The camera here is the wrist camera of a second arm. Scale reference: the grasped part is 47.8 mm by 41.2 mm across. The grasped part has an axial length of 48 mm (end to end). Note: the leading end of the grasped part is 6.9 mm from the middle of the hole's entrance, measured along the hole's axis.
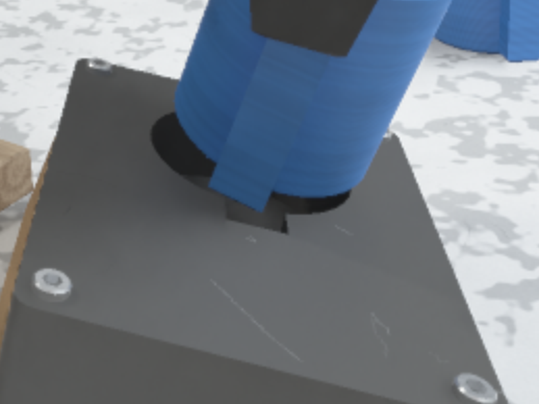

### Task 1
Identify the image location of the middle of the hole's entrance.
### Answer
(249, 157)
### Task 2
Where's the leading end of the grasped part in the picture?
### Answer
(269, 129)
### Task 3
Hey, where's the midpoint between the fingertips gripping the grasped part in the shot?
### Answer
(322, 9)
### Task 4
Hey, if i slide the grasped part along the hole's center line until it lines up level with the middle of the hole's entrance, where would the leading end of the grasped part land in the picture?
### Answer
(260, 158)
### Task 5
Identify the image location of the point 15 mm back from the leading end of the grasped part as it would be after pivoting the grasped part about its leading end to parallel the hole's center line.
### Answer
(288, 63)
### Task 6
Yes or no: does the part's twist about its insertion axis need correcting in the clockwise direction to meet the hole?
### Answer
No
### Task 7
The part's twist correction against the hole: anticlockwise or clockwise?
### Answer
The twist correction is anticlockwise.
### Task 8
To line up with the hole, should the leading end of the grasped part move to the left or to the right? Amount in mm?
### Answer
2 mm left
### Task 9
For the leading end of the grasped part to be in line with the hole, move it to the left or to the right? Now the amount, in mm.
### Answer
2 mm left
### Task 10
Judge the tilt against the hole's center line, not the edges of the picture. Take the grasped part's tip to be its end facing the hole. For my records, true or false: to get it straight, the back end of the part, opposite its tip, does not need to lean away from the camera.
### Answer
False
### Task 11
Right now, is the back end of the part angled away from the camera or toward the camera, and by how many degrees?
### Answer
Toward the camera, 11.1 degrees
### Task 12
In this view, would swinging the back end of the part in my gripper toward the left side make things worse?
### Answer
No
